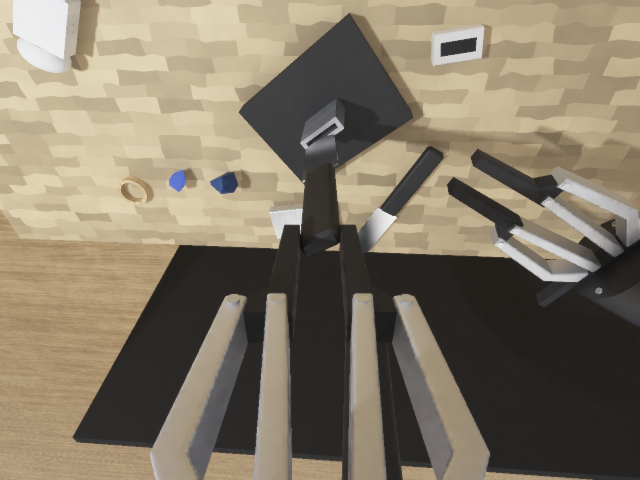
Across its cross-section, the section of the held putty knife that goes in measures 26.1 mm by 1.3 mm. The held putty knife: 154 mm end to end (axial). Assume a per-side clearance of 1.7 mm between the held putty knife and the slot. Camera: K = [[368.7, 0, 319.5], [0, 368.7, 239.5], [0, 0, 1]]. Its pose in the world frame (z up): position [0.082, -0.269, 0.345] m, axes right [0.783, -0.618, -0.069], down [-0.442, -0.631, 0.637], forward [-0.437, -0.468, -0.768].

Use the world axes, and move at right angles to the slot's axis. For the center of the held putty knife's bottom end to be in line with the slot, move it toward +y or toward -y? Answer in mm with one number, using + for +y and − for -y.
+1.3
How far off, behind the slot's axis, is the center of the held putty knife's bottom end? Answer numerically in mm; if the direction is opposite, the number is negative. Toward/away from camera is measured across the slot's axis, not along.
+2.7
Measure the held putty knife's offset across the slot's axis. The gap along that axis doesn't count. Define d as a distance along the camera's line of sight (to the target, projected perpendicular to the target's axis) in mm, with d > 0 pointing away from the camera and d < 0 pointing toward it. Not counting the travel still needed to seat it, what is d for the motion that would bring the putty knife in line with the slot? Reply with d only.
-2.7
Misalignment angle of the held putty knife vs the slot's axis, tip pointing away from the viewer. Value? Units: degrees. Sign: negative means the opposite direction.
+7
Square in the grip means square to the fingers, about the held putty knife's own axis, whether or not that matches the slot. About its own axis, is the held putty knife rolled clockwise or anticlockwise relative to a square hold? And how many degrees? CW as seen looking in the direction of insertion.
anticlockwise, 29°
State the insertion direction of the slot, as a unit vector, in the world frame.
[0.00, 0.00, -1.00]
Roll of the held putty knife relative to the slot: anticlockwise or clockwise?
clockwise
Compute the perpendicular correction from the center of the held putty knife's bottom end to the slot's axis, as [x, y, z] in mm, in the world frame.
[2.5, 1.3, 0.0]
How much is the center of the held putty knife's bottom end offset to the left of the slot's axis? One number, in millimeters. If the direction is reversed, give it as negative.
+0.8
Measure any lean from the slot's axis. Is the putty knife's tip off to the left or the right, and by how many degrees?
The left, 3°
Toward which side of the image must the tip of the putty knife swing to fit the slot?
Right
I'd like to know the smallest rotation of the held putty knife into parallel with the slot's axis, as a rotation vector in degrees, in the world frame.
[3, -7, 0]
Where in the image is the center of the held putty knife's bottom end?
(320, 139)
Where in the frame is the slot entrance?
(321, 135)
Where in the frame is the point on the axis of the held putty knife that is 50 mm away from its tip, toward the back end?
(320, 162)
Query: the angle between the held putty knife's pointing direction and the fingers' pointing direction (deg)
0°
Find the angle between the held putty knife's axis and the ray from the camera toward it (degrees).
17°
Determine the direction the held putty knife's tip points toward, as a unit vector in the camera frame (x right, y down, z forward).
[0.00, -0.54, 0.84]
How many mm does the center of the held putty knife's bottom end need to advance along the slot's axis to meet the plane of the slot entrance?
1.9 mm
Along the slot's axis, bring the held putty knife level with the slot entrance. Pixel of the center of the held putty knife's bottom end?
(320, 138)
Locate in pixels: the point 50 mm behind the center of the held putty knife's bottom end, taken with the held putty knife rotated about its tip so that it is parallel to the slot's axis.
(315, 170)
